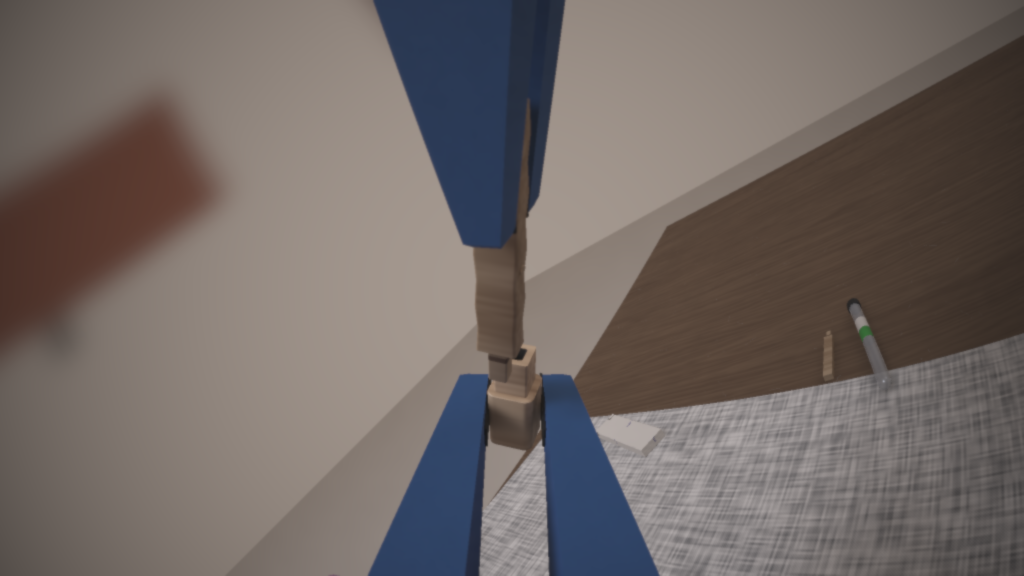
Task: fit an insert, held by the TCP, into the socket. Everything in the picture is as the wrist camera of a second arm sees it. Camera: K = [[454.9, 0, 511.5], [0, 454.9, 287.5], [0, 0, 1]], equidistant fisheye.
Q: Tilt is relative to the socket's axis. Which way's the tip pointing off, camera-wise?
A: Away from the camera.
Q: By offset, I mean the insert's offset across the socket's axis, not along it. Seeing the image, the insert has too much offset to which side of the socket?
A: The left
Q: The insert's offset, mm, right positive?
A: -3.0 mm
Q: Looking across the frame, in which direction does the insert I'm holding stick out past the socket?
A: To the left.
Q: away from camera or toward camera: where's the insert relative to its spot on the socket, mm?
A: toward camera, 7.7 mm
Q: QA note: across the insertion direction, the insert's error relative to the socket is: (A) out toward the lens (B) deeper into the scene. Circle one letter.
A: A
